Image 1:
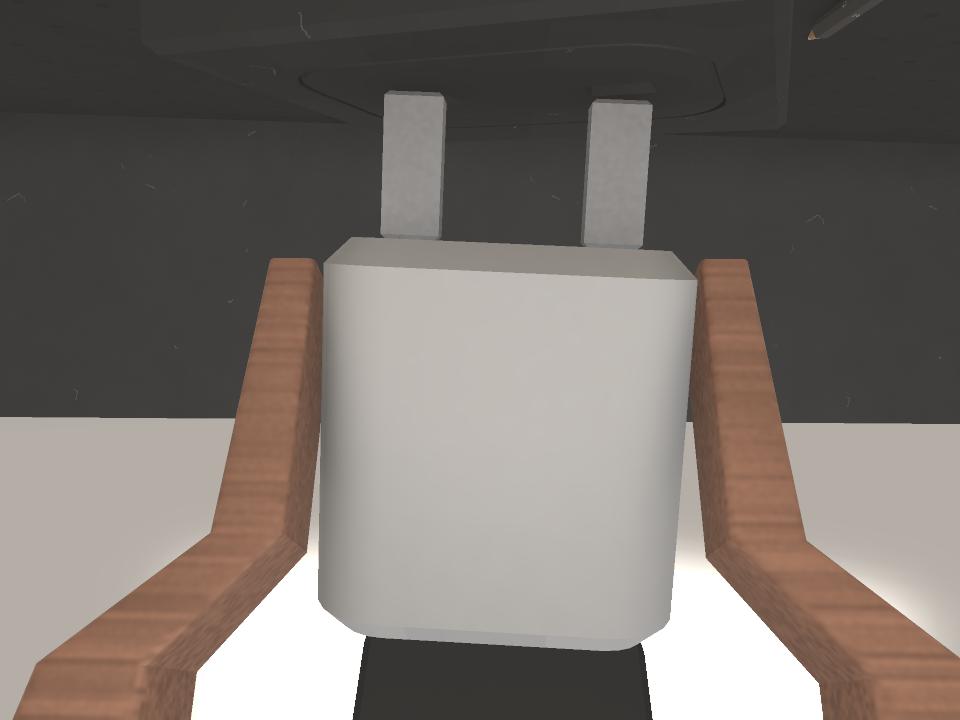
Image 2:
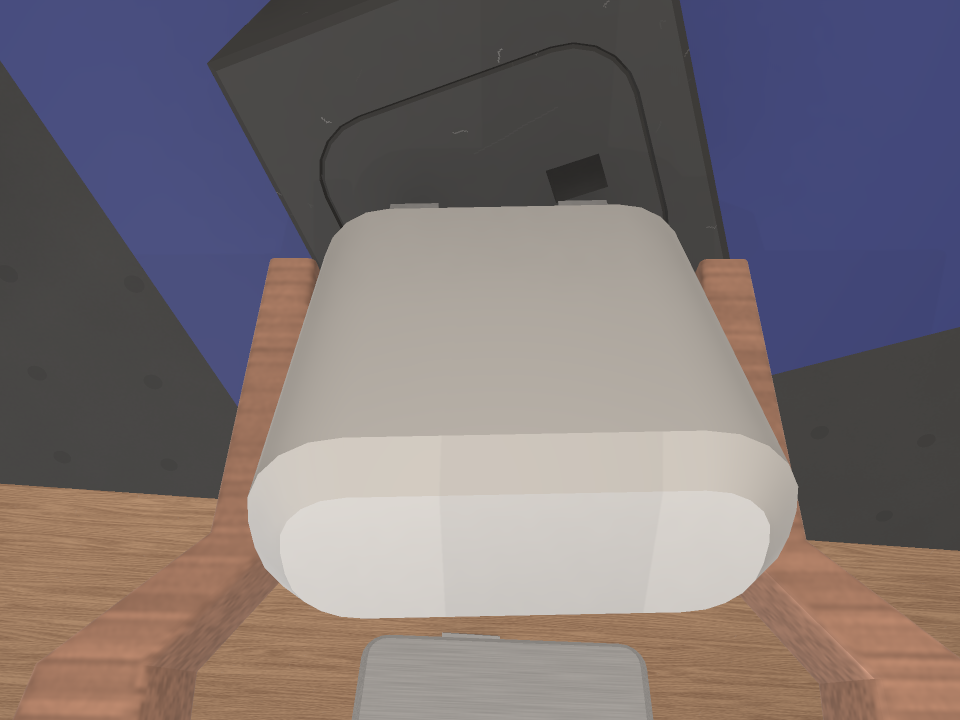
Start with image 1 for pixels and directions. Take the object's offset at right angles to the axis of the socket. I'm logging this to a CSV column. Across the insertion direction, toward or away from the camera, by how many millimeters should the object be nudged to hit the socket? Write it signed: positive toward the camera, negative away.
-1.2

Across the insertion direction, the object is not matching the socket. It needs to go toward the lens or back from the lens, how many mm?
Back from the lens, 1.2 mm.
